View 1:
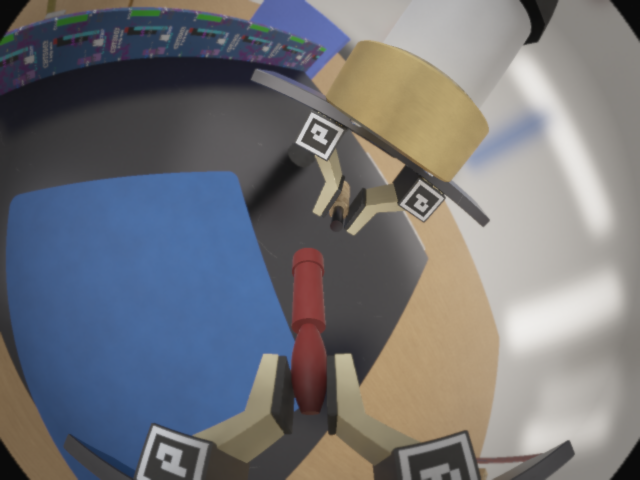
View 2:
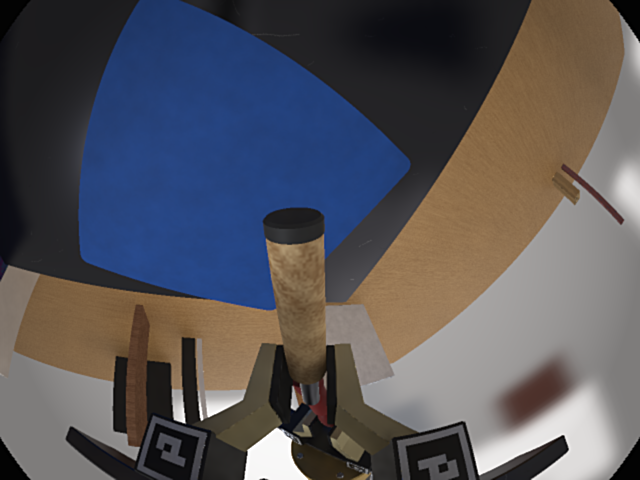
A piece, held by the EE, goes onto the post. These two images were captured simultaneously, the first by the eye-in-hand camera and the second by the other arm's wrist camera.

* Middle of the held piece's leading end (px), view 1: [308, 259]
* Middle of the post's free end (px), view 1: [336, 226]
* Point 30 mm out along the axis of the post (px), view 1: [331, 263]
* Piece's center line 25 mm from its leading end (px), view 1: [308, 301]
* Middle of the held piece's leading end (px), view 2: [303, 374]
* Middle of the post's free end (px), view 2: [311, 398]
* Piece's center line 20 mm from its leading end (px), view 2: [314, 393]
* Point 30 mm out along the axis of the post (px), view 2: [314, 426]
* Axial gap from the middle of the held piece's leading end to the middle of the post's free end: 9 mm
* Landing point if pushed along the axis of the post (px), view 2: [302, 362]
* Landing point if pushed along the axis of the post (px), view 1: [311, 249]

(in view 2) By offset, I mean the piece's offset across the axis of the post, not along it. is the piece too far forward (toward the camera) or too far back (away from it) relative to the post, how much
too far back, 18 mm

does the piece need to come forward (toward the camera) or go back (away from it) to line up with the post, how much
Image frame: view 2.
forward, 18 mm

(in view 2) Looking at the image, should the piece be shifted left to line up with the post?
No

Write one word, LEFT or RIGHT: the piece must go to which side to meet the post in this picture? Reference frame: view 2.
RIGHT

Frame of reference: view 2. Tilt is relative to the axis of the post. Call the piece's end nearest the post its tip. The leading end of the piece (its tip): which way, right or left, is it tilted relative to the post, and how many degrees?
Left, 11.5°

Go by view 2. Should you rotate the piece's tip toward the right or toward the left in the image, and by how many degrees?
Toward the right, 11.5°

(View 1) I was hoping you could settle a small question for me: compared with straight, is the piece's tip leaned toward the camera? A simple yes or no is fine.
Yes
